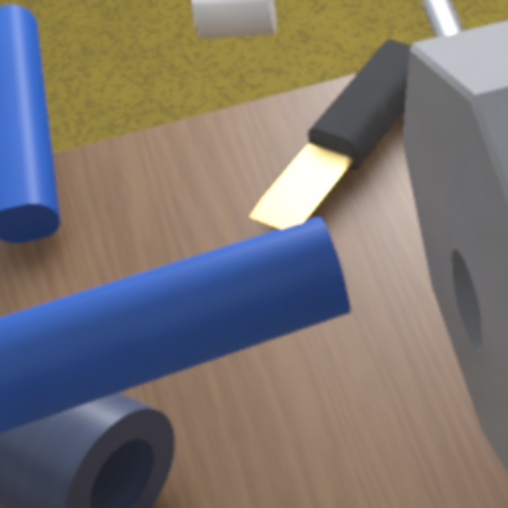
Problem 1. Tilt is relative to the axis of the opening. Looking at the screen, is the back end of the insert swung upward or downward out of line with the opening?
downward

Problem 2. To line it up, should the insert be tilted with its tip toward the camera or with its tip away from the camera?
Tilt it 3° with its tip toward the camera.

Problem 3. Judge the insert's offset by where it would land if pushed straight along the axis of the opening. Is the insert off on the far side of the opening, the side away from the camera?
Yes

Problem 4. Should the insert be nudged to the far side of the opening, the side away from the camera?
No

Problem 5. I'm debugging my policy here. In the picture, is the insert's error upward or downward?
Upward
